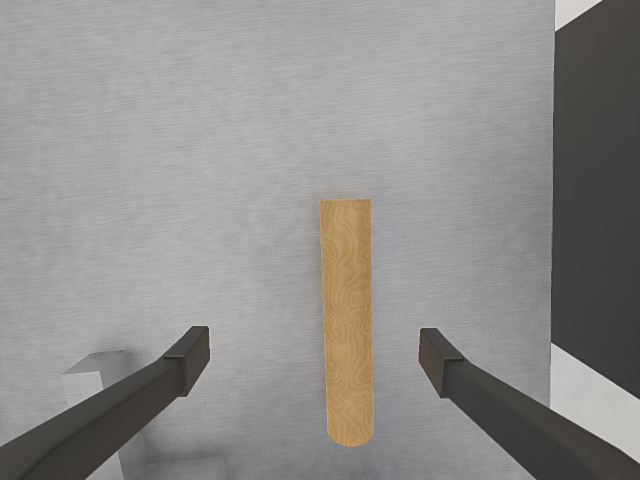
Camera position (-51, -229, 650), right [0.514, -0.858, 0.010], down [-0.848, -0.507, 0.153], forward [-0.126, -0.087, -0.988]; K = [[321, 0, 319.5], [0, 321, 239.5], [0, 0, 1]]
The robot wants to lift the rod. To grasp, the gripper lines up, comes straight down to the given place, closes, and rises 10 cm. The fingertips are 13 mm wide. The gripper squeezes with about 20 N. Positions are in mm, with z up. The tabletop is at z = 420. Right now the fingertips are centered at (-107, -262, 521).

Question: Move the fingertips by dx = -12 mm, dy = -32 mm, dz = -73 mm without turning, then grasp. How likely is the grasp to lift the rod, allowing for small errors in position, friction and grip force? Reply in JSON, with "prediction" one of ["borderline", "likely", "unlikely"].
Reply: {"prediction": "borderline"}

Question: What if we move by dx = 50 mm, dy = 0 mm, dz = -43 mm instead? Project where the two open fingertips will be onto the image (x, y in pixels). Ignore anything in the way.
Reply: (280, 231) and (445, 233)

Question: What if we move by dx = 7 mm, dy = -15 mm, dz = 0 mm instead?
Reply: (247, 347) and (455, 348)

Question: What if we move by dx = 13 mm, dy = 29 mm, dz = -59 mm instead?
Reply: (209, 255) and (360, 257)

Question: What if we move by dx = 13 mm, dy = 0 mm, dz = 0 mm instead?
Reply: (224, 318) and (435, 320)
